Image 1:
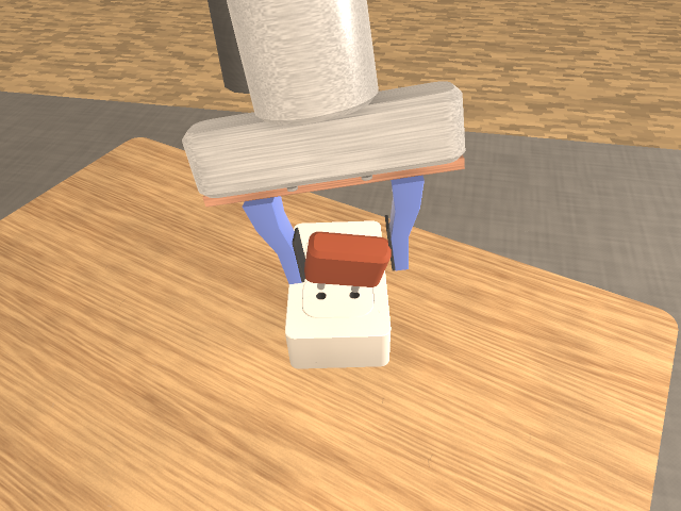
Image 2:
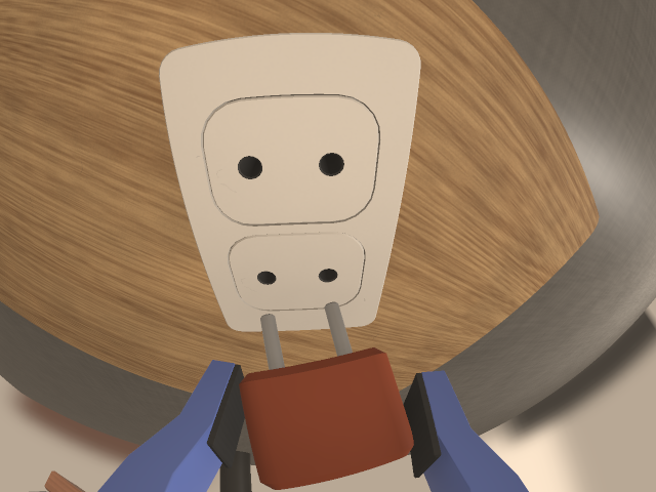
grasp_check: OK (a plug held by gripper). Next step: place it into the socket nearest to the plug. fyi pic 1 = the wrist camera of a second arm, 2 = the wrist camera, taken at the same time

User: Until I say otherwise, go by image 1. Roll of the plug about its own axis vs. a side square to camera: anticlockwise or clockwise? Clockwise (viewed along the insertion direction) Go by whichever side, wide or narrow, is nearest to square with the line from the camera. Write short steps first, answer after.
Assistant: Across its tip, its midline runs from (316, 286) to (358, 289)
Square to the camera, that would run from (317, 282) to (357, 294)
So it's rolled about 14° anticlockwise
=> anticlockwise

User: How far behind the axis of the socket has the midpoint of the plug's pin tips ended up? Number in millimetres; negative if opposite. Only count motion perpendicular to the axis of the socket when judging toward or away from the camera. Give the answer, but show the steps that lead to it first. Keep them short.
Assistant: Image 1: tip at (337, 288), socket at (337, 295)
Image 2: tip at (299, 310), socket at (297, 277)
Let g be the gap along the axis, d the offset away from image 1's camera, and s the offset to the right in image 1
s ≈ 0.2 mm
In image 1 it looks 4.0 mm out along the axis: 0.67 g + 0.74 d = 4.0
In image 2 it looks 9.8 mm out along the axis: 0.71 g - 0.7 d - 0.06 s = 9.8
Solving: g = 10.1 mm, d = -3.8 mm
=> -3.8

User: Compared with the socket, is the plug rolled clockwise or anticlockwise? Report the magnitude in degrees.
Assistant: 1 degree clockwise

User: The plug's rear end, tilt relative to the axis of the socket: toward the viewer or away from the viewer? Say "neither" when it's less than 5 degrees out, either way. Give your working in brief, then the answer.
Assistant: Tip at (337, 288)
30 mm back along its center line: (345, 262)
If it were straight, that would be at (335, 248)
The difference has a component of 12.1 px toward the viewer
At about 1.35 px/mm, that's 12.1 / 1.35 = 9.0 mm
Its rear end leans asin(9.0 / 30) = 17° that way, so its tip points away from the viewer
=> toward

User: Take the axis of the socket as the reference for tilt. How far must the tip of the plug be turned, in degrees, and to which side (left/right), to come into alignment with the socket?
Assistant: 9 degrees, right

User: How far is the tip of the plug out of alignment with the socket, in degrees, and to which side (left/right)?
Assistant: 9 degrees, left
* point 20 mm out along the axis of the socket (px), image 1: (336, 270)
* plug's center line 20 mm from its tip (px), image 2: (315, 377)
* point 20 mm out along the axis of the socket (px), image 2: (298, 331)
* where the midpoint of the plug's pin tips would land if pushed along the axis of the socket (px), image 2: (298, 285)
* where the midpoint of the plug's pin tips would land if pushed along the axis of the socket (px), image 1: (338, 300)

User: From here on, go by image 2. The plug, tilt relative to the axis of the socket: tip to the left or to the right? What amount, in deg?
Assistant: 10 degrees left
